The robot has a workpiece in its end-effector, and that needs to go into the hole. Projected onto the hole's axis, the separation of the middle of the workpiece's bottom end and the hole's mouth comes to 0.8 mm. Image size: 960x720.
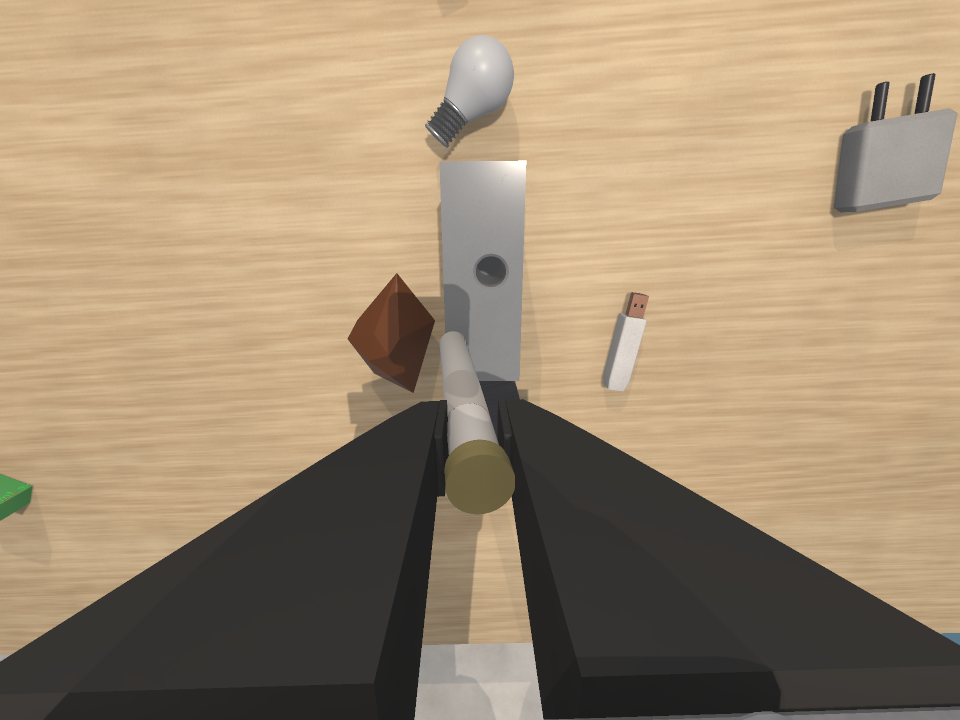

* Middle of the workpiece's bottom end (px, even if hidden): (452, 343)
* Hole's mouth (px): (490, 272)
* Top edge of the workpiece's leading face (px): (452, 331)
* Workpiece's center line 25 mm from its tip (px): (456, 364)
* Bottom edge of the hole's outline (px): (490, 287)
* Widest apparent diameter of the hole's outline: 31 px
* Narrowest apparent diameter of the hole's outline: 30 px
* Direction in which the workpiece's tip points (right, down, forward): [-0.11, -0.32, 0.94]
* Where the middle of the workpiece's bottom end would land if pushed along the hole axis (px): (452, 343)
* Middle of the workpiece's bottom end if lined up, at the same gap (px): (491, 272)
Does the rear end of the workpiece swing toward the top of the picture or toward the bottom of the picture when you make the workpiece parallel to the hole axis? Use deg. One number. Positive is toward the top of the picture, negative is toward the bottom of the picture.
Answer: 0
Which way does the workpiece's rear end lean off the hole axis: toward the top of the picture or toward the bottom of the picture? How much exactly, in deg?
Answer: 0 degrees
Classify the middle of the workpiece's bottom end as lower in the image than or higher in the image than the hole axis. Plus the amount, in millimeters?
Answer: 28 mm lower
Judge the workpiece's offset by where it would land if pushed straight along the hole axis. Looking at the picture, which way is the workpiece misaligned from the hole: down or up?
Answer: Down
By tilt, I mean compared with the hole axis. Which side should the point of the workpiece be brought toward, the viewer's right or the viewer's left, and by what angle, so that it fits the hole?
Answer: The viewer's right, 7°
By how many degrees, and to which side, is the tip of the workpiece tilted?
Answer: 7° to the left
